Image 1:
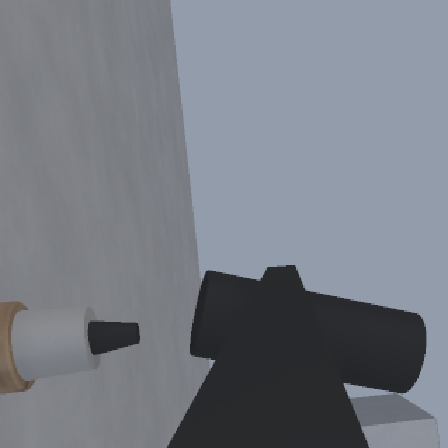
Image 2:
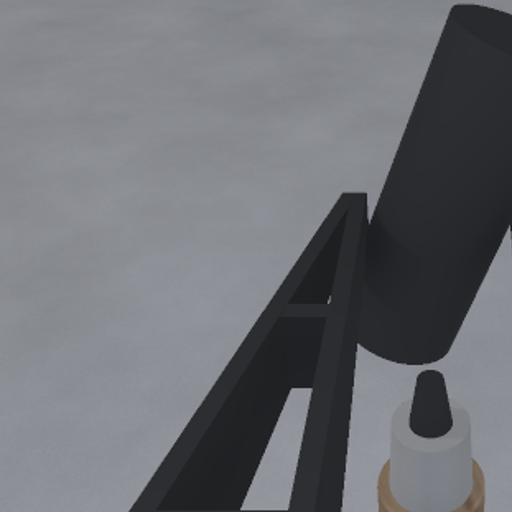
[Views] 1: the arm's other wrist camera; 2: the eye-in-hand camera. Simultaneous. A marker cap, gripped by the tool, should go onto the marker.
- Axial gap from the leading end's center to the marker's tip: 0.014 m
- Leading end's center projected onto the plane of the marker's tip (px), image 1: (131, 319)
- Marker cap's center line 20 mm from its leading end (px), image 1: (288, 329)
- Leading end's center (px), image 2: (395, 323)
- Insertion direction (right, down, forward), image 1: [-0.99, 0.11, -0.04]
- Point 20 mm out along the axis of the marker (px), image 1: (229, 323)
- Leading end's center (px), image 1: (198, 312)
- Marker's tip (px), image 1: (138, 333)

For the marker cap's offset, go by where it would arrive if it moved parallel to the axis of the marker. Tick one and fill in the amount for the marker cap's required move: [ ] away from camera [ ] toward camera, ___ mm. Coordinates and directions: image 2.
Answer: Away from camera, 3 mm

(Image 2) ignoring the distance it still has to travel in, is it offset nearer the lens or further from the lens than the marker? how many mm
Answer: nearer the lens, 3 mm
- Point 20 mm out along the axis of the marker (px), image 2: (429, 280)
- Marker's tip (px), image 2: (430, 379)
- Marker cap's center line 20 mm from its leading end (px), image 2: (440, 218)
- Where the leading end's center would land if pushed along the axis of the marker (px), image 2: (398, 392)

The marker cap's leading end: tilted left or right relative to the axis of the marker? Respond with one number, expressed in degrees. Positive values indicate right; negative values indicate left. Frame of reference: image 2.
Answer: -20.4

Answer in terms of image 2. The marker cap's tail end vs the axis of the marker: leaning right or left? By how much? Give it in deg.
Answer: Right, 20.4°

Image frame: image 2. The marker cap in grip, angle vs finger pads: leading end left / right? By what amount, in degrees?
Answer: Left, 20.4°
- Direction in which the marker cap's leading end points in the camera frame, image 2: [-0.35, 0.81, 0.48]

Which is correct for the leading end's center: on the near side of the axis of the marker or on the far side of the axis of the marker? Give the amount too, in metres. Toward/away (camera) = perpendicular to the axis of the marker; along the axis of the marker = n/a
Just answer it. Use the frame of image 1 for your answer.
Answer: Near side, 0.005 m

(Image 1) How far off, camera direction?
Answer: 5 mm too close to the camera.

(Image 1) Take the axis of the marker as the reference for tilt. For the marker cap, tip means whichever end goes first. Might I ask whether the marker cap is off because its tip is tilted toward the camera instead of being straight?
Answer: Yes
